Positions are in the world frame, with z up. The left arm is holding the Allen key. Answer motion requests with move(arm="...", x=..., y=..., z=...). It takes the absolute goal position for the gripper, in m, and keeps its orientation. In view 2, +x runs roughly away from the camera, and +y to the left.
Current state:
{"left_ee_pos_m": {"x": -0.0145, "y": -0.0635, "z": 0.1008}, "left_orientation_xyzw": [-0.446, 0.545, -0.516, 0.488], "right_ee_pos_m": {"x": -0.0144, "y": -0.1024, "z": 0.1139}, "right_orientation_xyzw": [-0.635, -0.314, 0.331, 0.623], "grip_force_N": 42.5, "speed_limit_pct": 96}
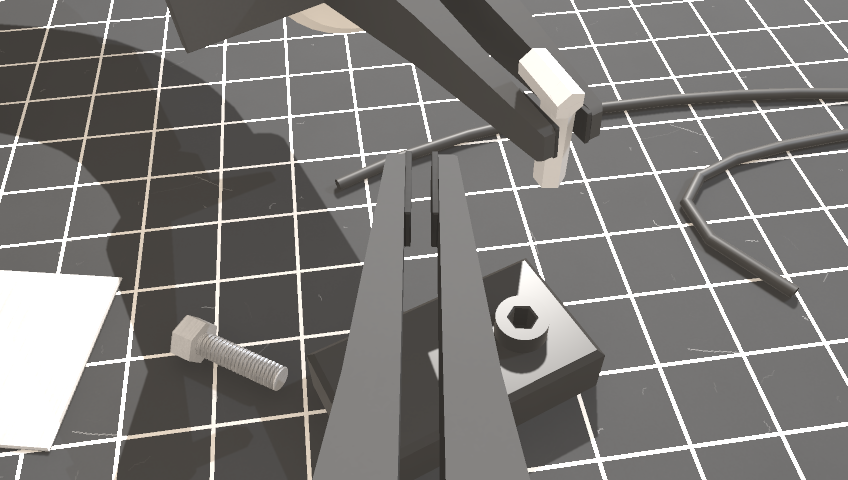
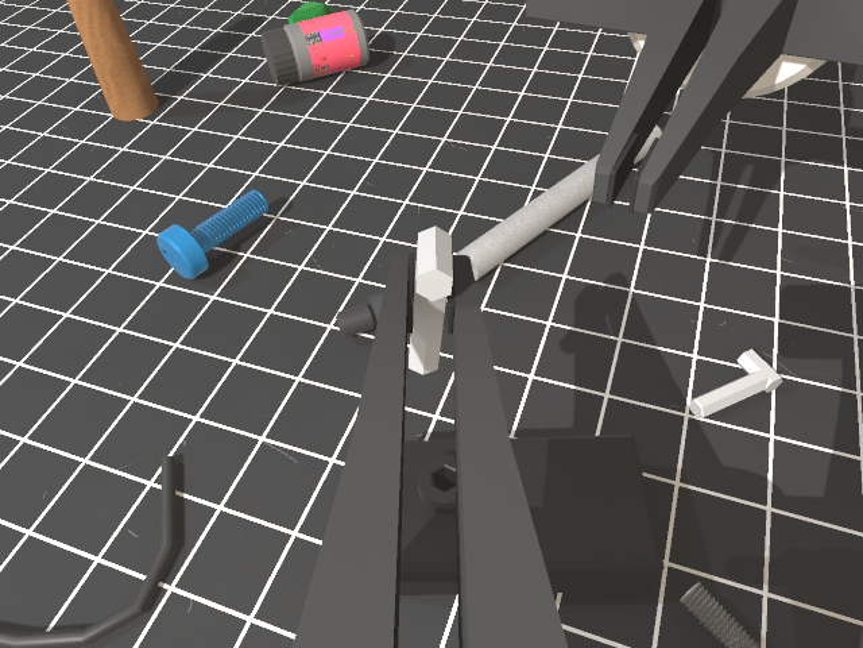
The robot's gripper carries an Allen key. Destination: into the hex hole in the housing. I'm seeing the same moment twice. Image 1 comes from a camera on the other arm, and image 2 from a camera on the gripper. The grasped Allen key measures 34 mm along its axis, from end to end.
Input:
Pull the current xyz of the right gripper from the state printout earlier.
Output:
{"x": -0.0144, "y": -0.1024, "z": 0.1139}
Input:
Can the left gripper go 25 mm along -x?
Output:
move(arm="left", x=-0.0395, y=-0.0635, z=0.1008)
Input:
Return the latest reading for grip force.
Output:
42.5 N
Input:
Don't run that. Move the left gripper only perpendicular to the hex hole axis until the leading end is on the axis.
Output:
move(arm="left", x=-0.0136, y=-0.0664, z=0.1008)
